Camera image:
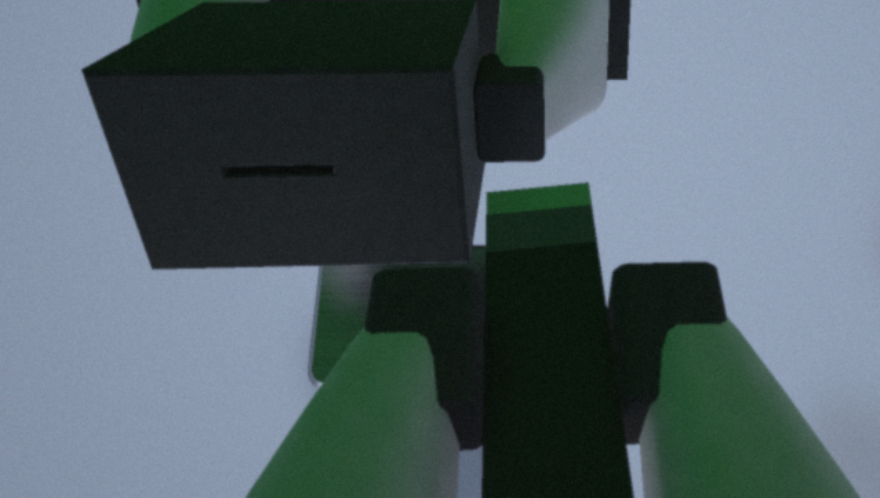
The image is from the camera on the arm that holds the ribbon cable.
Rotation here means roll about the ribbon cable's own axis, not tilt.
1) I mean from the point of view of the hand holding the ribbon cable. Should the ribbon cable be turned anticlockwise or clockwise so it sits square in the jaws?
clockwise

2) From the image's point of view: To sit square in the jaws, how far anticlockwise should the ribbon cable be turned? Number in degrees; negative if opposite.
-3.9
